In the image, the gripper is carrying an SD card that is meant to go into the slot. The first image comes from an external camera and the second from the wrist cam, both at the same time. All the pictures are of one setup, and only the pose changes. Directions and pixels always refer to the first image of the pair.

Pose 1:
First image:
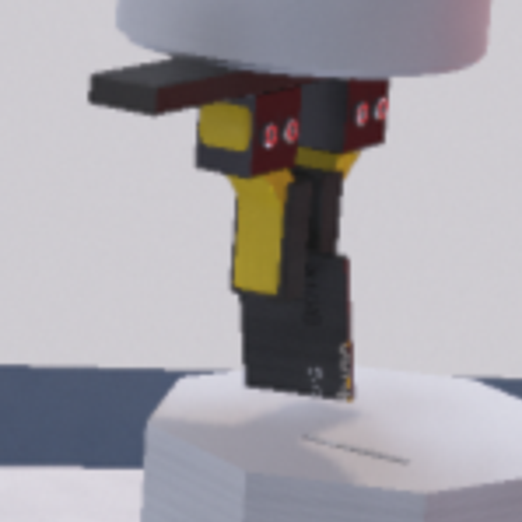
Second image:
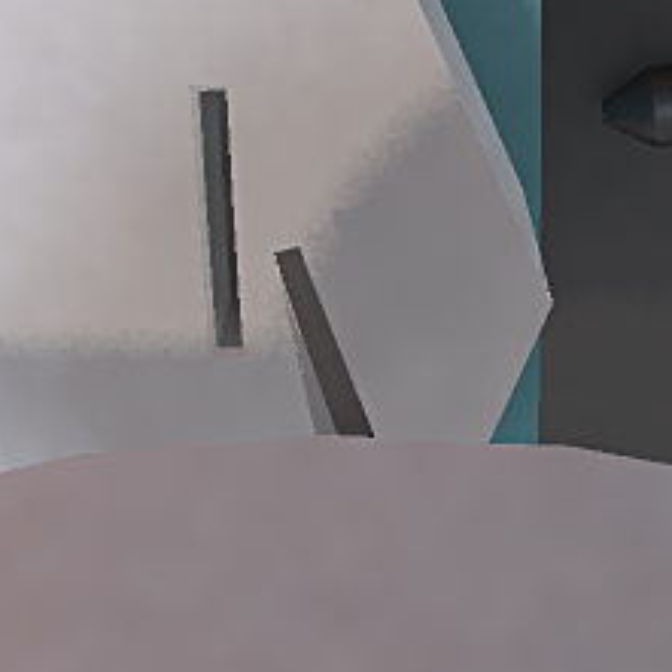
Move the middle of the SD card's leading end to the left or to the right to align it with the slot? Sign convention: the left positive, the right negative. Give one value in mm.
-13
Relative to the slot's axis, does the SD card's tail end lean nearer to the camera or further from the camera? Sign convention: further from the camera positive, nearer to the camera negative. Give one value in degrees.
-10
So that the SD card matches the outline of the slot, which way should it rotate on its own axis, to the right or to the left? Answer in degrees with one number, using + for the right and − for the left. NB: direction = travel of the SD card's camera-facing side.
-9
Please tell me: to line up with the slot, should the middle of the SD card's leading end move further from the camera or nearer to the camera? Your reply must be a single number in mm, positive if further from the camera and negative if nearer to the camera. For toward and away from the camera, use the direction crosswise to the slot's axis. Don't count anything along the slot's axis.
3

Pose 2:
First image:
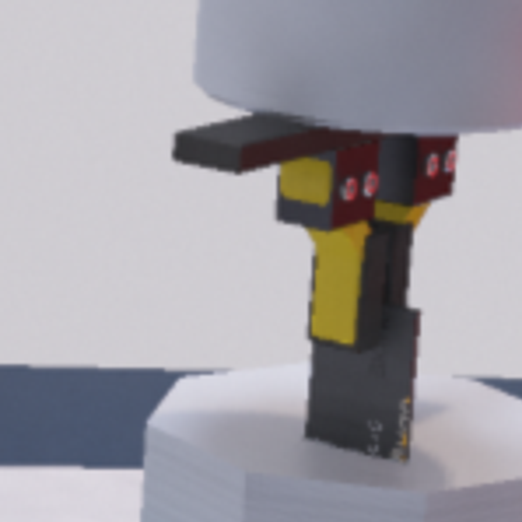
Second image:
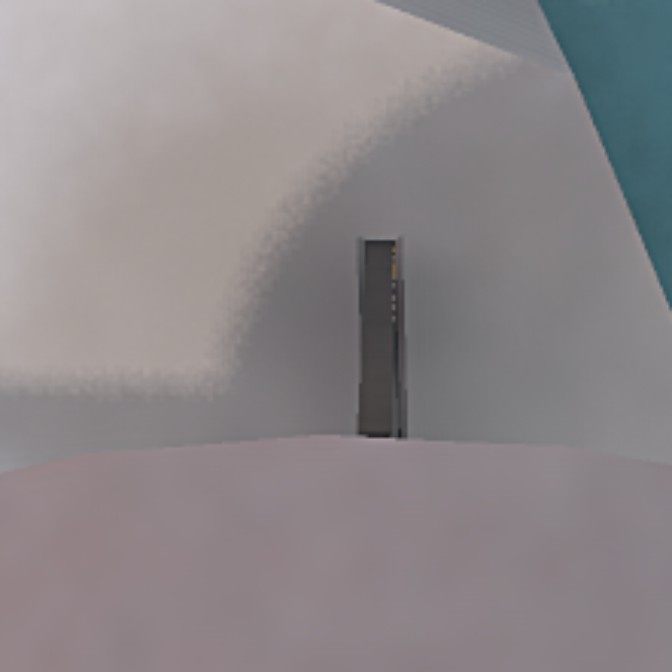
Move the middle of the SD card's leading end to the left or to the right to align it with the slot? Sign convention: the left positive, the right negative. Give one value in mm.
0
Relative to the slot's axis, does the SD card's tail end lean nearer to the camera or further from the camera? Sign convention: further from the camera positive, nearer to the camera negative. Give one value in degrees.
0
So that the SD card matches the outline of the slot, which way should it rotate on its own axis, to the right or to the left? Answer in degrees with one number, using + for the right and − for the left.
0
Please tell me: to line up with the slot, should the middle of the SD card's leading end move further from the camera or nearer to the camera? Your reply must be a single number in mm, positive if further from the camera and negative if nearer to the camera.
0

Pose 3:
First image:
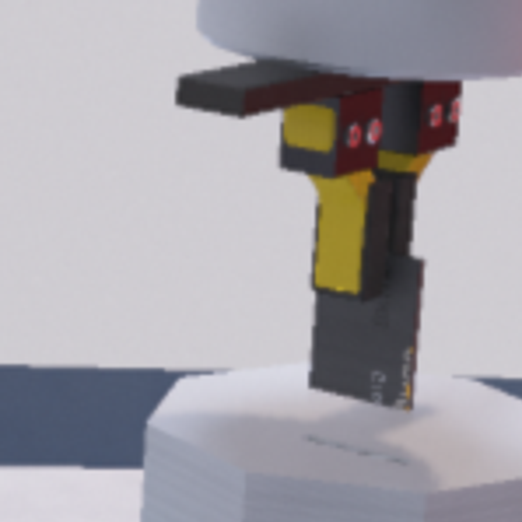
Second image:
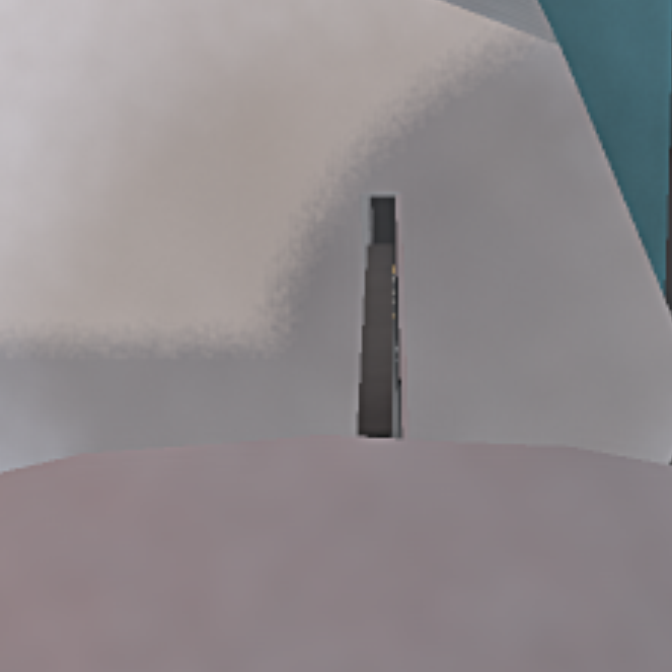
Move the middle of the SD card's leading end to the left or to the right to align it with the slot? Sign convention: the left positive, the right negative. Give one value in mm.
0
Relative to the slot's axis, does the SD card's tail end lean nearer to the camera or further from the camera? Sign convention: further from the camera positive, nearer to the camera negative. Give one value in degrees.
0
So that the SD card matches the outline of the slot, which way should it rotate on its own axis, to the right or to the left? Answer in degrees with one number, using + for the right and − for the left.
0
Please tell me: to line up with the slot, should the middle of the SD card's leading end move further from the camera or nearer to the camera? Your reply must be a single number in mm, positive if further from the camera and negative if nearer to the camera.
0

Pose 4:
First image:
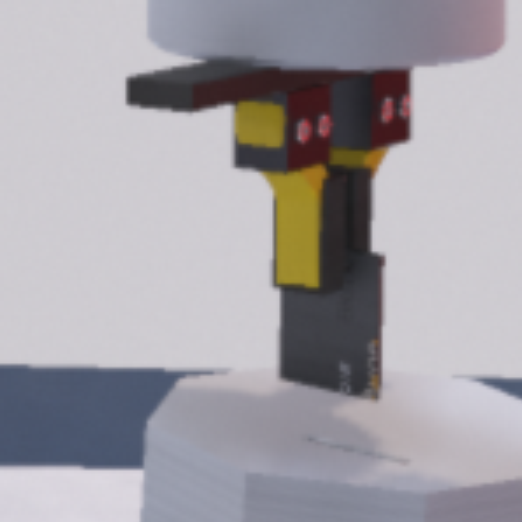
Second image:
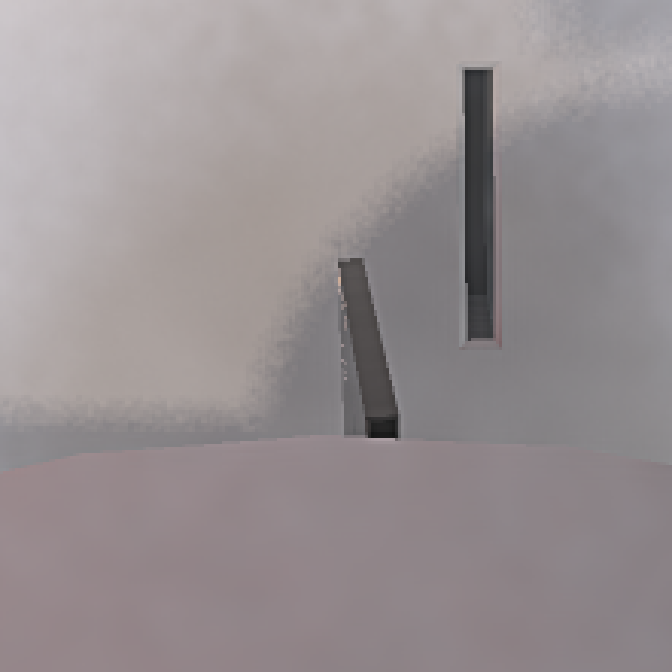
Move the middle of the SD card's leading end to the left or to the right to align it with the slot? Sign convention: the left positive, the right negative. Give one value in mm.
-7
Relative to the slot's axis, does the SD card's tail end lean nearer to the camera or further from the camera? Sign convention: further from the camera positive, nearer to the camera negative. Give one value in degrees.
-5
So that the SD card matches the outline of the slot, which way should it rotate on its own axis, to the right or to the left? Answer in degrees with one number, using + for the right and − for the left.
0
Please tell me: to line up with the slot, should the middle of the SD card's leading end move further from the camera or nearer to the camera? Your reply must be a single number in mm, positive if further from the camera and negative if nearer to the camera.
-16

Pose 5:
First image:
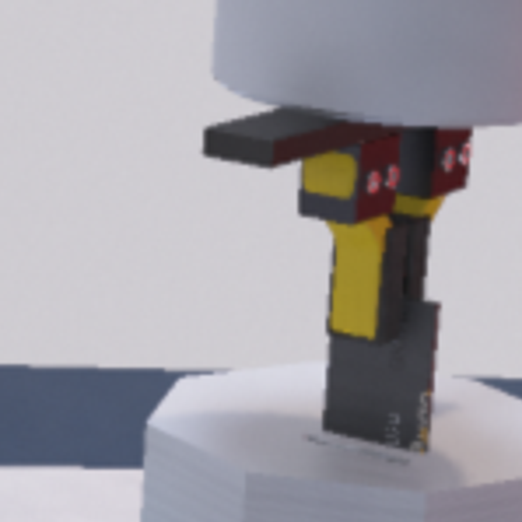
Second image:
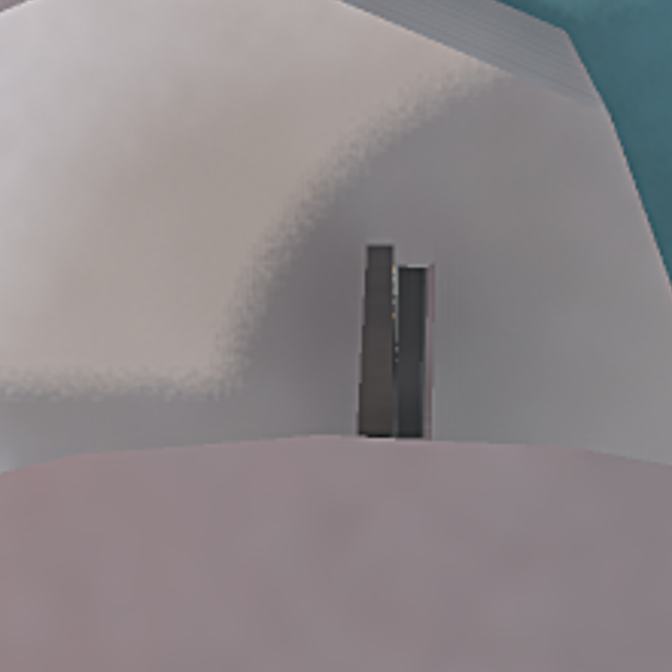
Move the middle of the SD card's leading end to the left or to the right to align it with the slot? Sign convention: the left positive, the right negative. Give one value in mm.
4
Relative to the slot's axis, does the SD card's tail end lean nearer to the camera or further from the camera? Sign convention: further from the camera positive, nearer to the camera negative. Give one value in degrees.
0
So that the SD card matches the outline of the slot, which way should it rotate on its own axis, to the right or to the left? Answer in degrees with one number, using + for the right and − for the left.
-2
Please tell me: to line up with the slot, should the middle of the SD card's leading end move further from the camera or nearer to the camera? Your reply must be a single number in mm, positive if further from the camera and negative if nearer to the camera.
0
